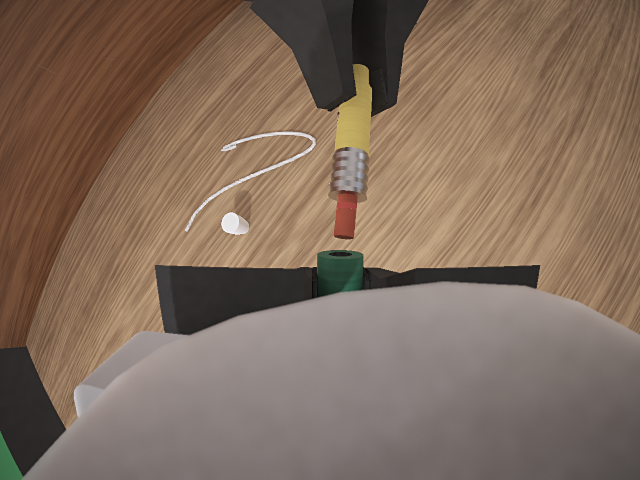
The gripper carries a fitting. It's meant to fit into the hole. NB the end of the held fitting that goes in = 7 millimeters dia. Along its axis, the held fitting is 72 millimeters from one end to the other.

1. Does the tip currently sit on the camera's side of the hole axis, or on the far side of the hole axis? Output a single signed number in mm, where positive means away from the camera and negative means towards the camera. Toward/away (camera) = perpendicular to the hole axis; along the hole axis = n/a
2

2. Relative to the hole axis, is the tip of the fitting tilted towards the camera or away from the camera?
Towards

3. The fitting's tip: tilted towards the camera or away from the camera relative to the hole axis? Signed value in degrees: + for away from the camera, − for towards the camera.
-19

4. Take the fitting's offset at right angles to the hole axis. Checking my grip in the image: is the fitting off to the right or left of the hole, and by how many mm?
Right, 1 mm

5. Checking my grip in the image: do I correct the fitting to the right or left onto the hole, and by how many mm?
Left, 1 mm

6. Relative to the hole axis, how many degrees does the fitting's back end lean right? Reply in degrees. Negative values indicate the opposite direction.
5

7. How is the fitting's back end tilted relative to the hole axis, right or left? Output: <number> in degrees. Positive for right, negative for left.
5
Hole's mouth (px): (340, 254)
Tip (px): (343, 237)
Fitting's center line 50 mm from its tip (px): (355, 111)
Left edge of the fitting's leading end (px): (333, 236)
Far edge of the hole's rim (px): (340, 251)
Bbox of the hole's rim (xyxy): [328, 251, 352, 256]
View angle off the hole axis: 79°
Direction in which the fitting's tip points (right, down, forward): [-0.11, 0.98, -0.18]
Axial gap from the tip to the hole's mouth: 6 mm
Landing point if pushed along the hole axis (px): (343, 253)
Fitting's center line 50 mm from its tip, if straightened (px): (344, 91)
